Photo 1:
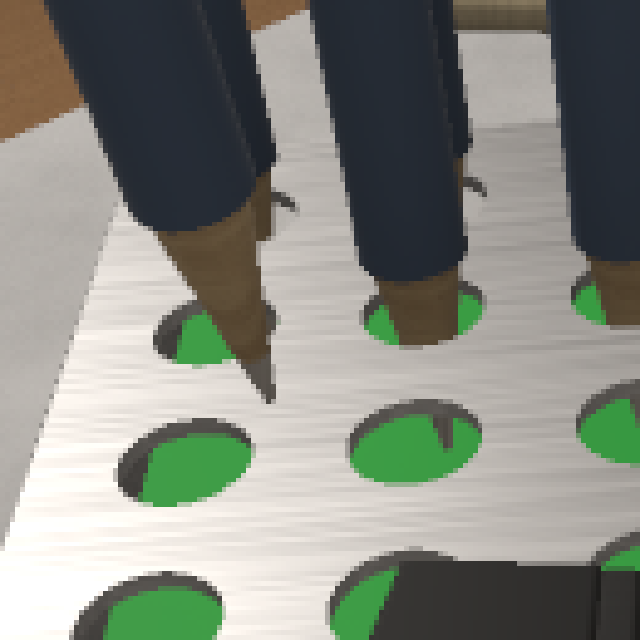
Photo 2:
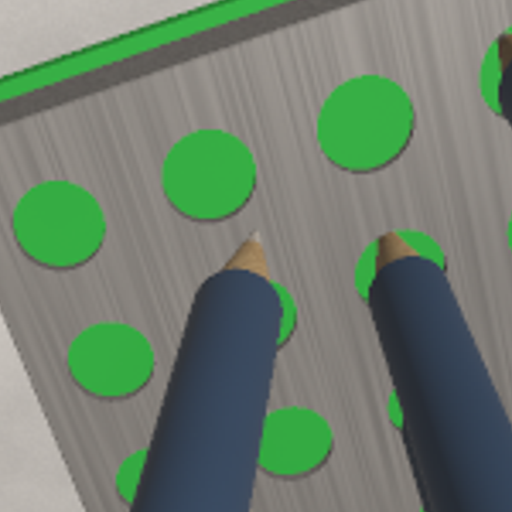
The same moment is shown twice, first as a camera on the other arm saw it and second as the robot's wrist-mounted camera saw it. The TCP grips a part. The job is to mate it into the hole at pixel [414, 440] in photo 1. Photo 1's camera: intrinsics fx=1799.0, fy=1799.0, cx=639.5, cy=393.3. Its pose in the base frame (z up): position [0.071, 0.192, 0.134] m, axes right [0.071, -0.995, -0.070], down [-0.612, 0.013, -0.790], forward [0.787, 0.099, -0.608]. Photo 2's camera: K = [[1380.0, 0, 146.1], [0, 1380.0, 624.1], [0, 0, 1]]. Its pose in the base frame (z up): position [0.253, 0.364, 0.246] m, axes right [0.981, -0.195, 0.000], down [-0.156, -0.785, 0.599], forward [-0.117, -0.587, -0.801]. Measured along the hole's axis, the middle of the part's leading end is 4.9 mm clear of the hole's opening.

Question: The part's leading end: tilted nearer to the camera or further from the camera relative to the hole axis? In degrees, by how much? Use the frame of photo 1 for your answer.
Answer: Further, 7°
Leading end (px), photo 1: (270, 398)
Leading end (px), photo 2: (255, 234)
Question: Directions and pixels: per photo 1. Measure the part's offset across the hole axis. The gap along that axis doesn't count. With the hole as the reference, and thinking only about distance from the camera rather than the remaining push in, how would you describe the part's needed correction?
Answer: Closer to the camera
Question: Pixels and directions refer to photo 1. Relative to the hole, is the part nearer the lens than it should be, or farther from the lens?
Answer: Farther
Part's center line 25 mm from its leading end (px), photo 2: (242, 287)
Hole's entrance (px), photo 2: (252, 319)
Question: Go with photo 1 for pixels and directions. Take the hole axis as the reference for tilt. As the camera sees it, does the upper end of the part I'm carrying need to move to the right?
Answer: Yes
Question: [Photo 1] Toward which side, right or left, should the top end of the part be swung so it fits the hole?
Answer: right
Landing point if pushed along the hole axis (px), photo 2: (253, 225)
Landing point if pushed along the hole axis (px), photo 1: (277, 427)
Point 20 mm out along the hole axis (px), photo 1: (390, 315)
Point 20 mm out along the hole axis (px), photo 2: (259, 363)
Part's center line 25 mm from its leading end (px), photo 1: (217, 256)
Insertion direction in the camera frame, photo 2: [0.00, -0.60, 0.80]
